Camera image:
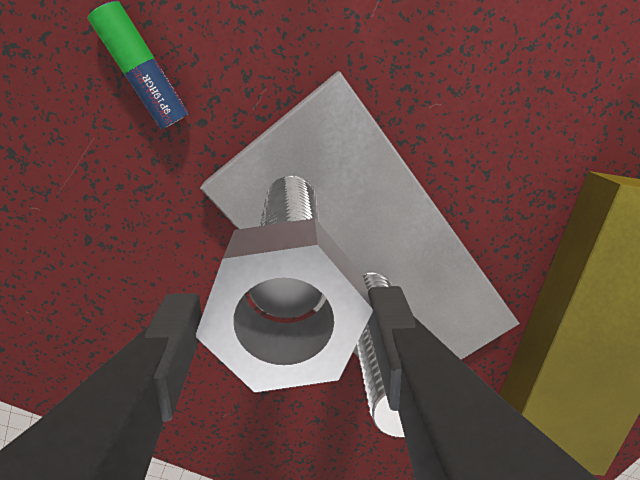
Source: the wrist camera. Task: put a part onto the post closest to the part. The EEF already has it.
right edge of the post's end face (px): (323, 287)
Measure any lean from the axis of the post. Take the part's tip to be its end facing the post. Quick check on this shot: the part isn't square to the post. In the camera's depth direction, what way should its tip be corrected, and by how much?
Toward the camera, 2°
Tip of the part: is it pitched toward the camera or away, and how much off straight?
Away, 2°
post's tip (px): (286, 286)
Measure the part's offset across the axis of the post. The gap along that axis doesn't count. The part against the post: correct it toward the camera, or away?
away
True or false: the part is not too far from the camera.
True
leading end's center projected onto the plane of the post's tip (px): (286, 282)
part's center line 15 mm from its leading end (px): (284, 312)
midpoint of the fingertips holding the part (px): (285, 308)
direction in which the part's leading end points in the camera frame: [-0.04, -0.35, 0.93]
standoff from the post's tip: 1.8 mm
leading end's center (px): (286, 285)
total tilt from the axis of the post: 2 deg
